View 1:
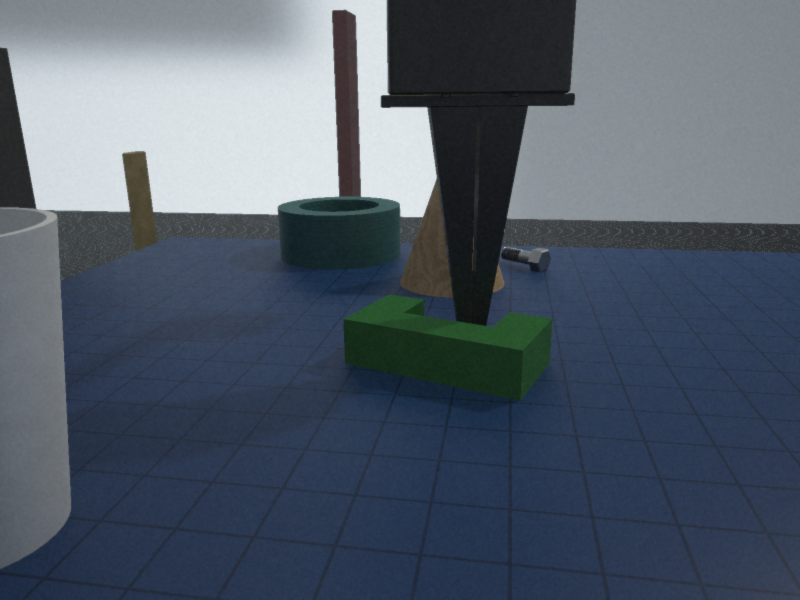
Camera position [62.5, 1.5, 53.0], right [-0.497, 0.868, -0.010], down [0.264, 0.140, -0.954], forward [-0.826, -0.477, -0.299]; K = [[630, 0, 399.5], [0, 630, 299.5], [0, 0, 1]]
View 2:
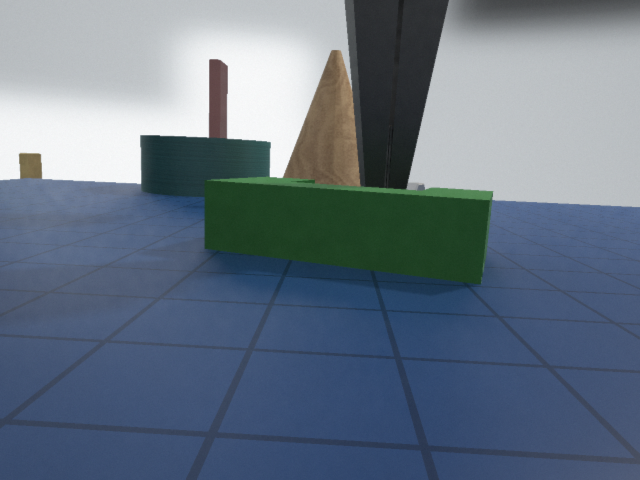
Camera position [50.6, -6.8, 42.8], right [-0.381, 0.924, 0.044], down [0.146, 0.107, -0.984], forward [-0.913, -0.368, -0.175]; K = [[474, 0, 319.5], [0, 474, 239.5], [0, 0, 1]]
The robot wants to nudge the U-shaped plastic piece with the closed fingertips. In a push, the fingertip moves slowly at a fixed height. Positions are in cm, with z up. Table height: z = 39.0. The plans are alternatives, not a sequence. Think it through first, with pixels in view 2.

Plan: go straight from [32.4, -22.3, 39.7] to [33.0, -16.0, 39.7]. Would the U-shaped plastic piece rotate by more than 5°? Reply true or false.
Center of mass: [348, 220]
Path: [164, 212] to [274, 226]
The line of the push goes through the center of mass.
That leaves almost no lever to turn it.
Answer: false

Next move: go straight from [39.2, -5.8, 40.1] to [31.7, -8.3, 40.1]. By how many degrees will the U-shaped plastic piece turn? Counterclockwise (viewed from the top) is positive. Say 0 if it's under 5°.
Center of mass: [348, 220]
Path: [550, 289] to [465, 233]
Looking along the push, its line passes 4.6 cm right of the center of mass.
Pushing on the right turns it counterclockwise.
Answer: 27
